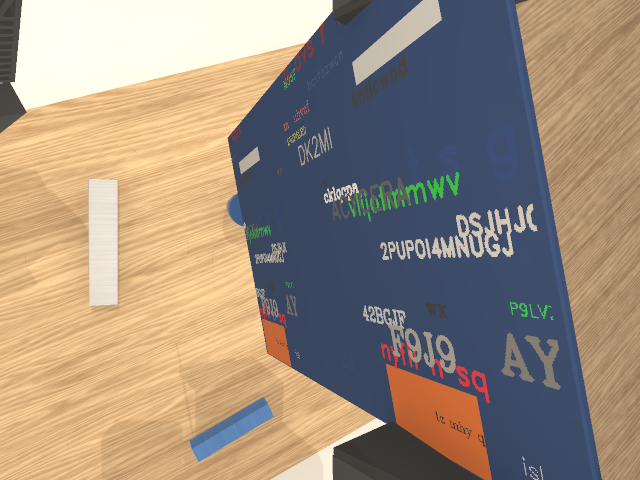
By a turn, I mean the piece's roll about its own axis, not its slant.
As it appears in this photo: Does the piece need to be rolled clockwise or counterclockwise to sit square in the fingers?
clockwise

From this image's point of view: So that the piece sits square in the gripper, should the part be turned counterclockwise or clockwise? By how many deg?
9.7° clockwise

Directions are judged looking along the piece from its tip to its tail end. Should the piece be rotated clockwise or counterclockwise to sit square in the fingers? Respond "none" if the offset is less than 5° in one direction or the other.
counterclockwise

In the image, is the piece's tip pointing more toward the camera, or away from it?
away
